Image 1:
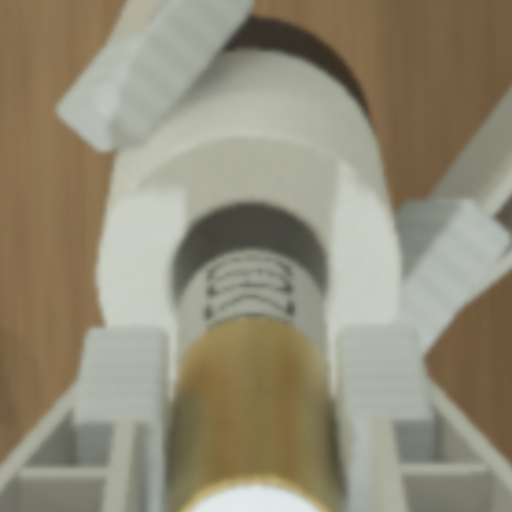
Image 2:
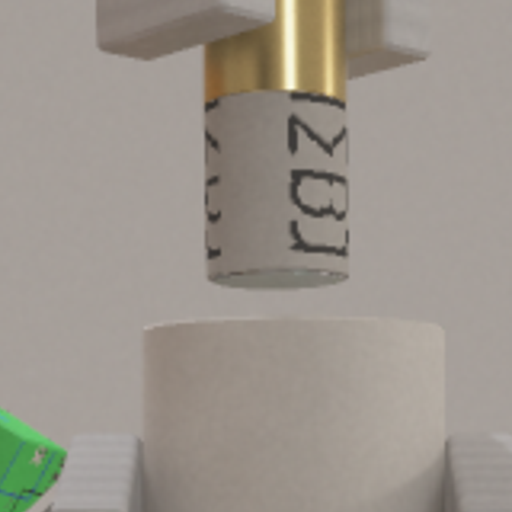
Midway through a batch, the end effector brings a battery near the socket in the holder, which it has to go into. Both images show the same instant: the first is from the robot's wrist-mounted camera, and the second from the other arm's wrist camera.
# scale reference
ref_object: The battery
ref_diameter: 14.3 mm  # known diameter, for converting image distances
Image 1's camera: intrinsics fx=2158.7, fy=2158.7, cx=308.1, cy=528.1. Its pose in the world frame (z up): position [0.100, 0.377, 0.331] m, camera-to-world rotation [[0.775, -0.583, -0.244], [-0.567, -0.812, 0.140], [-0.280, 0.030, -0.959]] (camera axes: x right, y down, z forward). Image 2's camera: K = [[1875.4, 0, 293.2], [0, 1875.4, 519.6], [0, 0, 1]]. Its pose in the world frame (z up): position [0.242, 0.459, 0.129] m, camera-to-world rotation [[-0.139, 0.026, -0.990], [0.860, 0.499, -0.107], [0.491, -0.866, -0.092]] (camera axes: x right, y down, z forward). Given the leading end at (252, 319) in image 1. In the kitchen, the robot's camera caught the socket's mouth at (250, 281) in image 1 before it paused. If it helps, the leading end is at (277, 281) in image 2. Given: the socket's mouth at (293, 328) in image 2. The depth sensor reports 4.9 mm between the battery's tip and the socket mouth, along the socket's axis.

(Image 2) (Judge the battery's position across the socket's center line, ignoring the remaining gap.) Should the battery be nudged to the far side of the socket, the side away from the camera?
No
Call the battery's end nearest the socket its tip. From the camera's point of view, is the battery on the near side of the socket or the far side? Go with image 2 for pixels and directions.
The far side.
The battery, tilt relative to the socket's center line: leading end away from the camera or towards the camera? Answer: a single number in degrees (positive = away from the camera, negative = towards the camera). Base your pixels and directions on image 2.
-1
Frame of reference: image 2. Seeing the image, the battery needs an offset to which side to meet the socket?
The right
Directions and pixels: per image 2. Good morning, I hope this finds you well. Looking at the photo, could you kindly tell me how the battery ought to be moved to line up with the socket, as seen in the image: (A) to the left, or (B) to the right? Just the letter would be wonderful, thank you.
B
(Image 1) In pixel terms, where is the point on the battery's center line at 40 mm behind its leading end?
(254, 504)
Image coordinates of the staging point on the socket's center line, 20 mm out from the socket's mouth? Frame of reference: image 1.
(252, 355)
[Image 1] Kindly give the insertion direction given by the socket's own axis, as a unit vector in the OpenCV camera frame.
[-0.03, -0.43, 0.90]
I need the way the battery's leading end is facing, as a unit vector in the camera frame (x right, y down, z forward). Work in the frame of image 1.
[-0.03, -0.46, 0.89]
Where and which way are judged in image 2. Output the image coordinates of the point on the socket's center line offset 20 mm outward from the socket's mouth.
(293, 125)
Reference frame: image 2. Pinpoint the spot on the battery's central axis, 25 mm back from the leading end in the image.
(274, 30)
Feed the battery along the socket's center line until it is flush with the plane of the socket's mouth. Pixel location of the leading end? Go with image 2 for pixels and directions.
(277, 330)
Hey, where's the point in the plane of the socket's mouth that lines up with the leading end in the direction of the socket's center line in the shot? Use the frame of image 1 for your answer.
(252, 302)
